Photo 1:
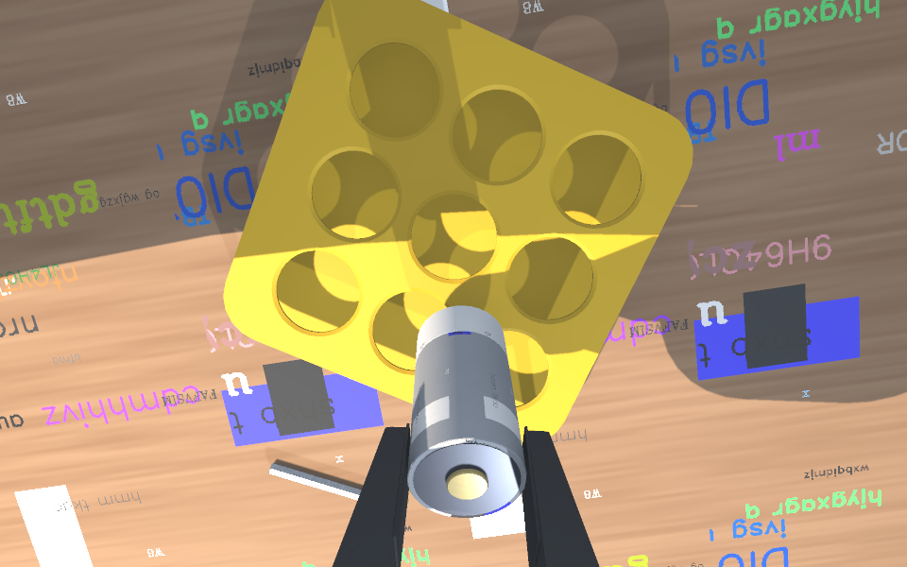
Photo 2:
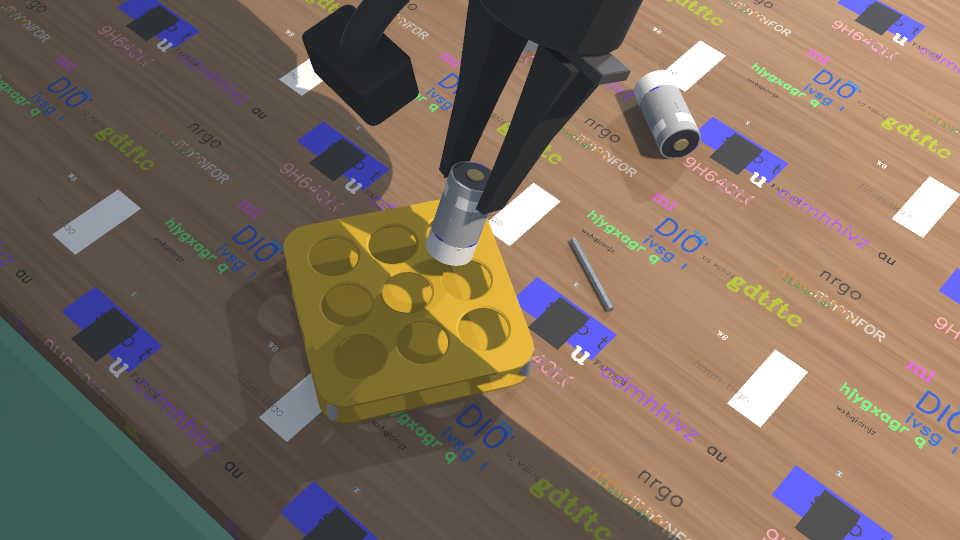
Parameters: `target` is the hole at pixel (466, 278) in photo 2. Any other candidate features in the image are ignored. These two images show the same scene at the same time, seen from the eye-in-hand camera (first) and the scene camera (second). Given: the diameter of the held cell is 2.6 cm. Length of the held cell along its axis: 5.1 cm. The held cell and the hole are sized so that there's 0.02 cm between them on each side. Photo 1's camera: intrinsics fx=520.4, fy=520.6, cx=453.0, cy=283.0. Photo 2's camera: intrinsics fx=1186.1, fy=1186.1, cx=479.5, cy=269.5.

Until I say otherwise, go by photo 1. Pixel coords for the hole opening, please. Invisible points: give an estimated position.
[413, 332]
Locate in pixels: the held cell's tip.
[460, 341]
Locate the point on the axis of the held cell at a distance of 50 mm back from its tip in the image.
[467, 481]
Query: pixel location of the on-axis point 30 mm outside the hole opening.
[403, 365]
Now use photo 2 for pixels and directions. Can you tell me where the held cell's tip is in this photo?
[449, 250]
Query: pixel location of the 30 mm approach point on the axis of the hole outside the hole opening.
[468, 244]
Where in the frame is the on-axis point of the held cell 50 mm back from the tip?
[475, 176]
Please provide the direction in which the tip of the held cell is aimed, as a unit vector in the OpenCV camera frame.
[-0.28, 0.74, 0.61]
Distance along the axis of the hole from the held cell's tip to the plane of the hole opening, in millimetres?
10 mm
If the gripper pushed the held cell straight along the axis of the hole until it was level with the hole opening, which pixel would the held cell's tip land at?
[448, 261]
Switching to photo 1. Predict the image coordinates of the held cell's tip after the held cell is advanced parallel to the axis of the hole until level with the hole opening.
[460, 331]
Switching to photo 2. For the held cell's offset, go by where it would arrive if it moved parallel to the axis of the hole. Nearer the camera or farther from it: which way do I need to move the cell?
Nearer the camera.
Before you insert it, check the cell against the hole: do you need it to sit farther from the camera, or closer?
Closer
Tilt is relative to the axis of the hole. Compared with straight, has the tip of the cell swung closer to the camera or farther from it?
closer
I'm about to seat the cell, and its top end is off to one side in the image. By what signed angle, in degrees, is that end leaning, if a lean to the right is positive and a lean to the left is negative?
14°
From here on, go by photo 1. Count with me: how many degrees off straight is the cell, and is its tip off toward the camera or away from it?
19 degrees, toward the camera.
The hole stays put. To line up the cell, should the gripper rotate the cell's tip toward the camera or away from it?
Rotate the tip 19° away from the camera.
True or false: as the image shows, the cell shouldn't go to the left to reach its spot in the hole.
False
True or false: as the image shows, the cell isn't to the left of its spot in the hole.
True
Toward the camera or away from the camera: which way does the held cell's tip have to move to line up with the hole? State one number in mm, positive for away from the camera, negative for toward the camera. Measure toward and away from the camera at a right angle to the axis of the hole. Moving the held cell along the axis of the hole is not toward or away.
3
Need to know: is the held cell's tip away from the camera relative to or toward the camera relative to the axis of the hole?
Toward
